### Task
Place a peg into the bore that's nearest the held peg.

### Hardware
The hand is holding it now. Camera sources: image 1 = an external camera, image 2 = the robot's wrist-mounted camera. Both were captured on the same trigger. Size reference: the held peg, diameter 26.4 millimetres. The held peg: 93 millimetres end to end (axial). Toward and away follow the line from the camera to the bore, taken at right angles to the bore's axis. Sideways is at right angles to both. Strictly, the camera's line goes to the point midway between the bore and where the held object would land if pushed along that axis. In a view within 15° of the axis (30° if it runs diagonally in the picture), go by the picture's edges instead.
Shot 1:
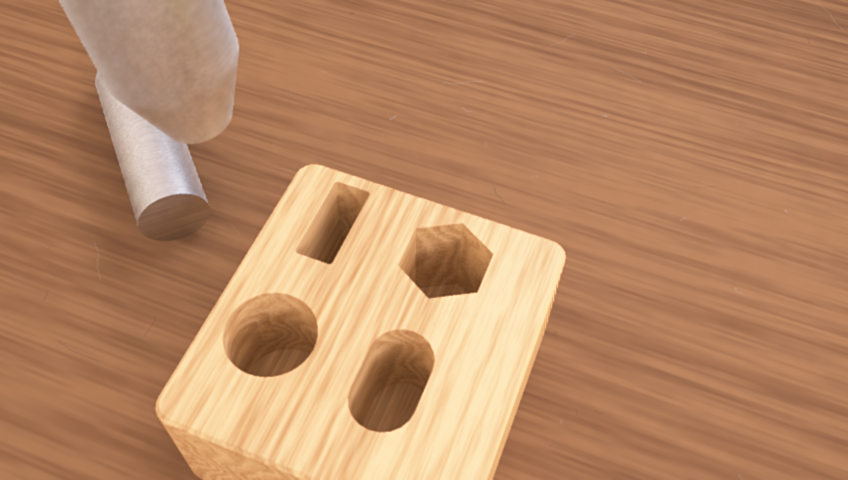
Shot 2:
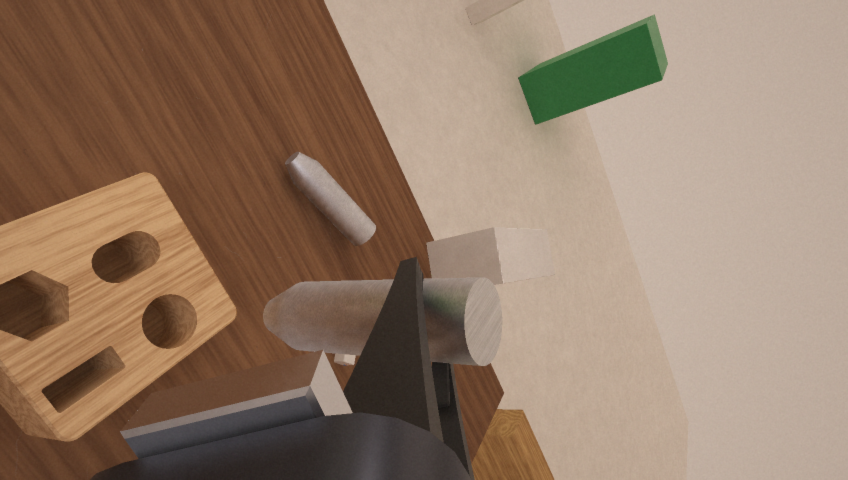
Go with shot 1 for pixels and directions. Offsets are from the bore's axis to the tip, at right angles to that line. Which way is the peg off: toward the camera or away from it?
Away from the camera, 5 mm.
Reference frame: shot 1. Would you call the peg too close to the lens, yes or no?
No
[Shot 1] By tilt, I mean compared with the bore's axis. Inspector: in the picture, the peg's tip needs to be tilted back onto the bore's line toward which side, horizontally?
Left
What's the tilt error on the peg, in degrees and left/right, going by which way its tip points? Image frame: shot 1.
6° right
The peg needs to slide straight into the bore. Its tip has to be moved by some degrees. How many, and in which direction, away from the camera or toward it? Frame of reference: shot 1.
5 degrees, away from the camera.
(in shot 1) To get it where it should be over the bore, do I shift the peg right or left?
right
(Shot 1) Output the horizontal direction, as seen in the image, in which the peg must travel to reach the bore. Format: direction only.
right
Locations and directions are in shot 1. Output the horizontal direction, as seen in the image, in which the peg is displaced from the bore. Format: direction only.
left
